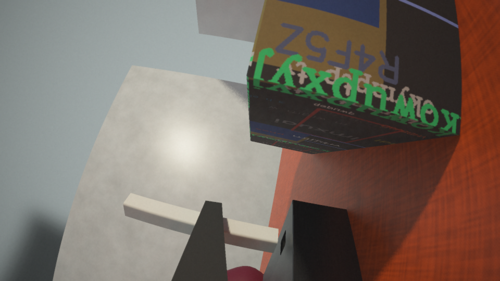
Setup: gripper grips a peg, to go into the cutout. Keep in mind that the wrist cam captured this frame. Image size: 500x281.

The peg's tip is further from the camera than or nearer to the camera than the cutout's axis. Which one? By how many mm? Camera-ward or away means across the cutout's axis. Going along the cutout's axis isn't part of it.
Hard to tell from this view: probably between 2.0 mm nearer and 11.0 mm further. A closer look or another angle would help.

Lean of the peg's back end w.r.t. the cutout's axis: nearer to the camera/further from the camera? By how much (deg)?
0°

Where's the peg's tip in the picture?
[275, 241]

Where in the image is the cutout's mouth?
[283, 242]

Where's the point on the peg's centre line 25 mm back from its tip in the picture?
[229, 231]

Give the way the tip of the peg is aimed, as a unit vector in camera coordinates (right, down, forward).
[0.98, 0.21, -0.01]

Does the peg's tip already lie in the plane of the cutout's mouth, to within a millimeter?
no

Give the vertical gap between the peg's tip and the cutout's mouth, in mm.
3.9

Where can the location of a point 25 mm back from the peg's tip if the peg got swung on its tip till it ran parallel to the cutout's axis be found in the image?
[229, 231]
